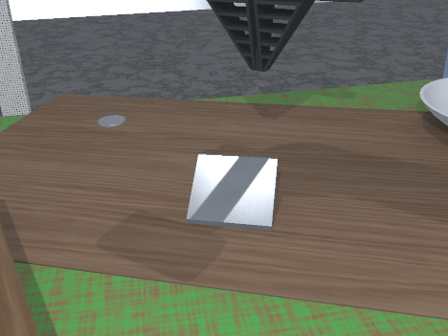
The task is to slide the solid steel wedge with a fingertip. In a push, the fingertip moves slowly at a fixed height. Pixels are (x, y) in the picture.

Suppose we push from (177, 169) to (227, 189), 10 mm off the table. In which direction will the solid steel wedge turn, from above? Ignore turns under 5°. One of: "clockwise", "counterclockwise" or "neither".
neither
